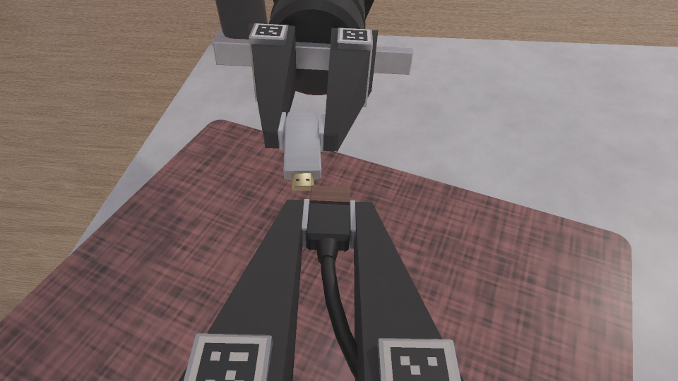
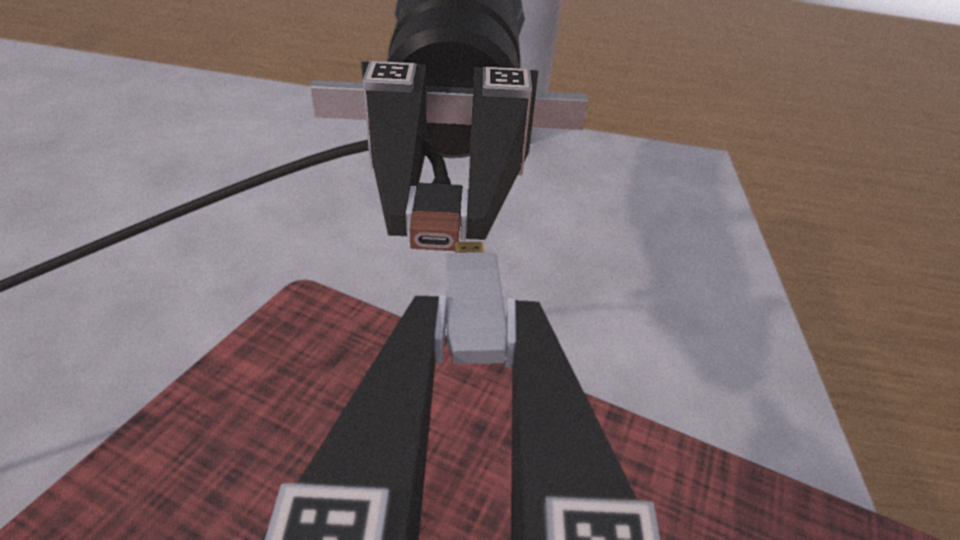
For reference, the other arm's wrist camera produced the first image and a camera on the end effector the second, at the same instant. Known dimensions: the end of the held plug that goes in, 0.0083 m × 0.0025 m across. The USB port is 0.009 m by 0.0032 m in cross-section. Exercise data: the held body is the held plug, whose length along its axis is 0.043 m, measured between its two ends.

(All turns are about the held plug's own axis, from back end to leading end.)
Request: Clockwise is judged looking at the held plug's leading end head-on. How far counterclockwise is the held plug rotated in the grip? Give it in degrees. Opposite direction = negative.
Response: 0
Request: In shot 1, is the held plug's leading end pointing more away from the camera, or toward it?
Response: toward
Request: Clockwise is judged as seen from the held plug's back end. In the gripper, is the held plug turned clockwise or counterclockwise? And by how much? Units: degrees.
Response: 0 degrees
